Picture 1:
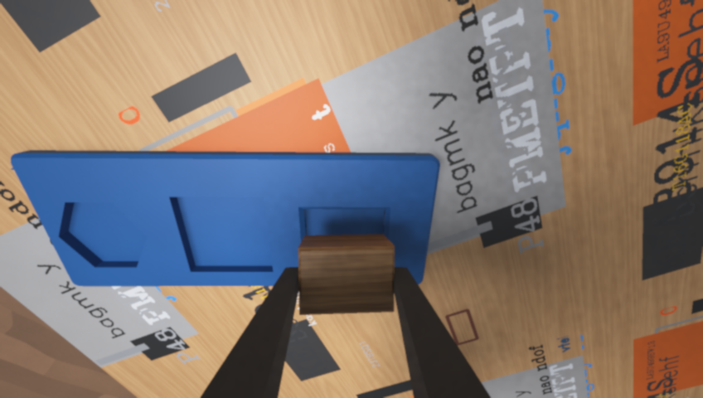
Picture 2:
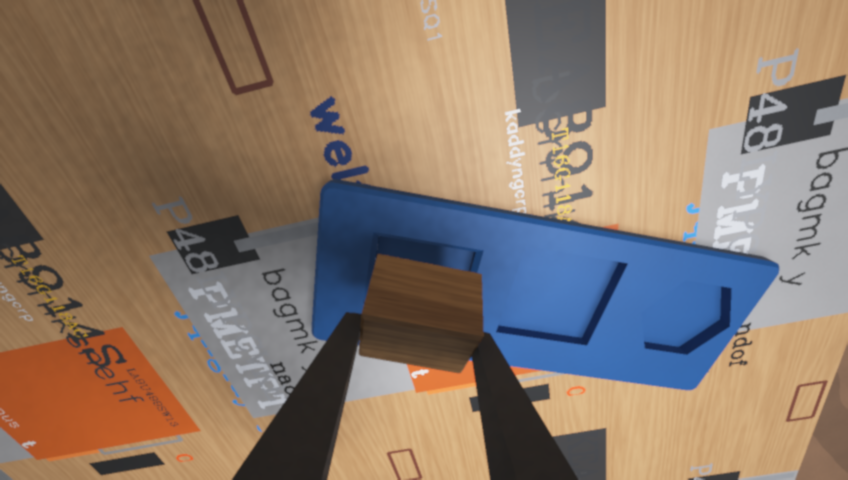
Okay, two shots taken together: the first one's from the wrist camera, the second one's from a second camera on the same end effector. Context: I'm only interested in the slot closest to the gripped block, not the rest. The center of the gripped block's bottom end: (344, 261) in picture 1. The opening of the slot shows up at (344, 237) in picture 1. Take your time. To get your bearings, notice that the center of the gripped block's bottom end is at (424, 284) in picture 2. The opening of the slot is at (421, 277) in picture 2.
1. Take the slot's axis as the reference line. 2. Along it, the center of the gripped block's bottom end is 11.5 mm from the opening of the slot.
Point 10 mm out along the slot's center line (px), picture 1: (344, 250)
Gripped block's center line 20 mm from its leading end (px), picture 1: (346, 278)
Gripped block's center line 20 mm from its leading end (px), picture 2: (417, 340)
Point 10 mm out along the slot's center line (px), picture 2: (421, 293)
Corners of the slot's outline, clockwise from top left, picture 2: (378, 238), (476, 254), (460, 313), (369, 299)
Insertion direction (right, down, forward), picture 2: [-0.01, -0.41, 0.91]
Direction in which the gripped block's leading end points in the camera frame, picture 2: [0.10, -0.70, 0.71]
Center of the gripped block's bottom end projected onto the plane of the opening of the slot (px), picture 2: (423, 267)
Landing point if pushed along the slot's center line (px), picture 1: (344, 245)
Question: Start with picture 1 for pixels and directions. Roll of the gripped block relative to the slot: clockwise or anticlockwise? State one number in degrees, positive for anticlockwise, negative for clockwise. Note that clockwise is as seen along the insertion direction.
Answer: 0
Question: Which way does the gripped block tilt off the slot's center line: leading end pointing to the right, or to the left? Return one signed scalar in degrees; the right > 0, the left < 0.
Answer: -2
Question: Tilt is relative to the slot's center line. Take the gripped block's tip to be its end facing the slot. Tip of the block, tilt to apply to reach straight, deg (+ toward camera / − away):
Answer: 21°
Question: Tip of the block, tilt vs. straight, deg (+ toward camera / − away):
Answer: -21°
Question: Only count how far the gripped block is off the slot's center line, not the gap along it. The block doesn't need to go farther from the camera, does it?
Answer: No, it doesn't.
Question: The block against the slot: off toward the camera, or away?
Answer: away
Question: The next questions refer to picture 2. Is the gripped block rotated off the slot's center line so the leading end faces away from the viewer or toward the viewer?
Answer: Toward
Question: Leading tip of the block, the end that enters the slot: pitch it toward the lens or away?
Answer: Away
